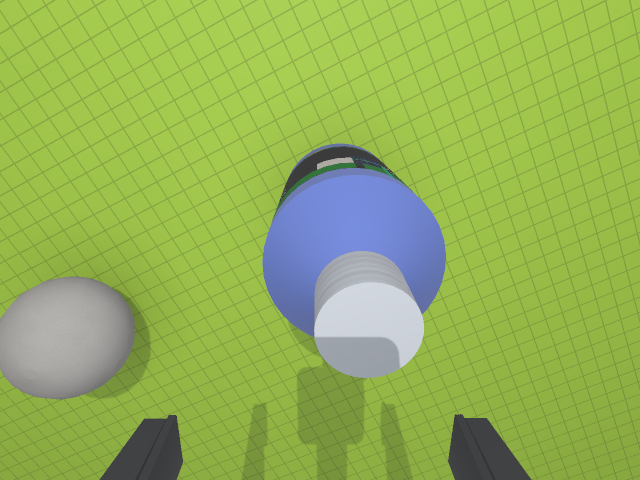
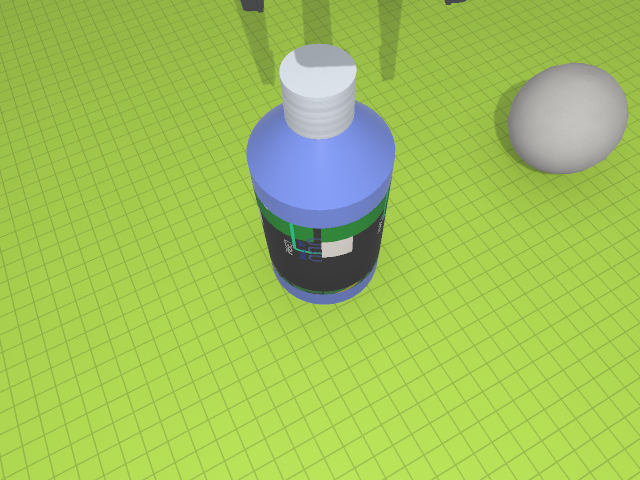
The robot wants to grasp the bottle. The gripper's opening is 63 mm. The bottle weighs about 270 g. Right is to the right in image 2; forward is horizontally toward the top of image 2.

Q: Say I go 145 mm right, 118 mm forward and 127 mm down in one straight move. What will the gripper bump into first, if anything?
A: Nothing
